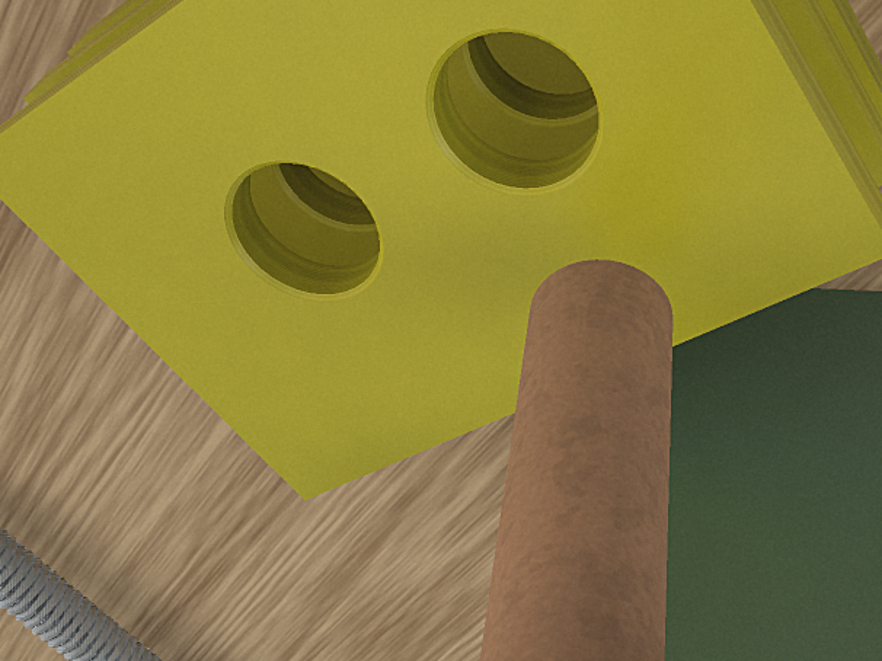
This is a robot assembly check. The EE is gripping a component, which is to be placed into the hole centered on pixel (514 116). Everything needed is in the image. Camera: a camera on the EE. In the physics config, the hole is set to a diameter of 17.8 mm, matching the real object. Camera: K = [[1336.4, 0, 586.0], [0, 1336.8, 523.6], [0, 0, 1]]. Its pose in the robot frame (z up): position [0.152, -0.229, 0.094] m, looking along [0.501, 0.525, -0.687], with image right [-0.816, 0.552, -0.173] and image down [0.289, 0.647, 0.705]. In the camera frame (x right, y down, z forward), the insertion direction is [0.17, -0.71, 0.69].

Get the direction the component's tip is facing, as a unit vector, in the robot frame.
[0.08, -0.08, -0.99]
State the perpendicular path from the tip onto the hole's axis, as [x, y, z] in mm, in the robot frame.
[0.1, -19.8, 0.0]
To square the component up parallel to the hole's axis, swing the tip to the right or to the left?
Right
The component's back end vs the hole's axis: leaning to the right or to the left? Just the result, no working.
Right
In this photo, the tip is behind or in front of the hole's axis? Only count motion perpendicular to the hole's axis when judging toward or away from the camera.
Behind
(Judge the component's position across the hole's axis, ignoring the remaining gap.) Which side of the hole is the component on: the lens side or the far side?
the far side
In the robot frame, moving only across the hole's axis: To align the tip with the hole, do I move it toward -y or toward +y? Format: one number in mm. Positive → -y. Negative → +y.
19.8
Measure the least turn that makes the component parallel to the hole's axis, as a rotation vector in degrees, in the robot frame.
[5, 5, 0]
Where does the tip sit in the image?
(601, 318)
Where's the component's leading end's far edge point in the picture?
(580, 370)
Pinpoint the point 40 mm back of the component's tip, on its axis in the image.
(576, 609)
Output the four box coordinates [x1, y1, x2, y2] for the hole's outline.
[431, 35, 597, 191]
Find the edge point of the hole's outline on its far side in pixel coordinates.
(494, 185)
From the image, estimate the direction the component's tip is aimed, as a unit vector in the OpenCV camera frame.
[0.06, -0.73, 0.68]
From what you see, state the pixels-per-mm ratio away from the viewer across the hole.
8.5
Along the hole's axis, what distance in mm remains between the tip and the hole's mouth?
11.2 mm
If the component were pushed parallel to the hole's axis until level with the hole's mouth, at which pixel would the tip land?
(617, 259)
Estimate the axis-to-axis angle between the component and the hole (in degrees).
7°
